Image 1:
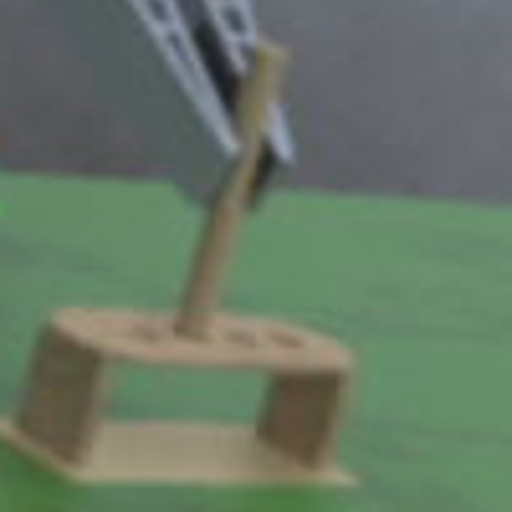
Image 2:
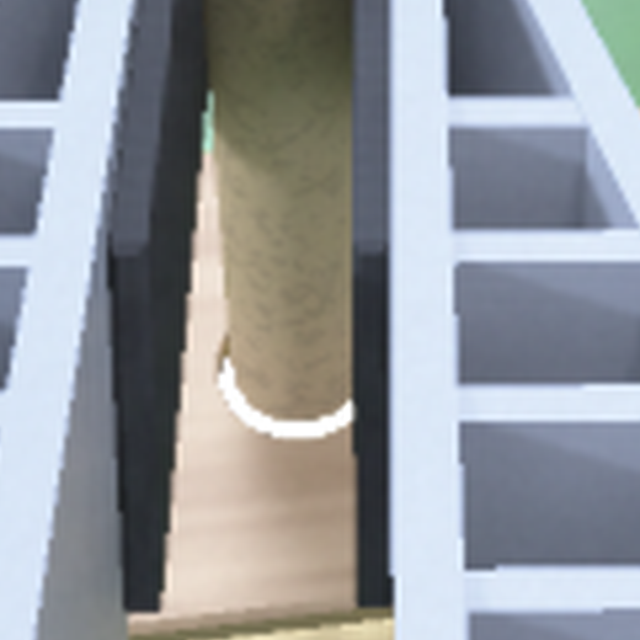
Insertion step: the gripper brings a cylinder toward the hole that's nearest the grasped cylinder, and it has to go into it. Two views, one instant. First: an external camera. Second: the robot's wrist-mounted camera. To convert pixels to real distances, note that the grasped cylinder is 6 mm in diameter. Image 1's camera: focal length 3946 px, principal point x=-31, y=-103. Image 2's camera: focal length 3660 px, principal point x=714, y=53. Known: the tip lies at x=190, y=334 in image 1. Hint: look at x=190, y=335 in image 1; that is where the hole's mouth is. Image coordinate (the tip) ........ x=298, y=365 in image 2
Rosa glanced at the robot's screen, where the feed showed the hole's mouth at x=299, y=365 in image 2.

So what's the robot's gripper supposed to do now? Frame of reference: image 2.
It's lined up and straight, so slide it straight in.
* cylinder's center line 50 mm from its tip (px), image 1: x=267, y=54
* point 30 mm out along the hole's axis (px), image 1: x=235, y=168
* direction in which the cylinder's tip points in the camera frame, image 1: [-0.25, 0.96, 0.15]
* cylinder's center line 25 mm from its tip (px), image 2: x=283, y=38
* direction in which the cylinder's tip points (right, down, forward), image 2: [-0.07, 0.58, 0.81]
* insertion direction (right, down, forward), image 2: [-0.08, 0.58, 0.81]
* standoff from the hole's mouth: 0.2 mm
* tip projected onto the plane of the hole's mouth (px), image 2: x=298, y=367
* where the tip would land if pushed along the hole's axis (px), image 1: x=190, y=335
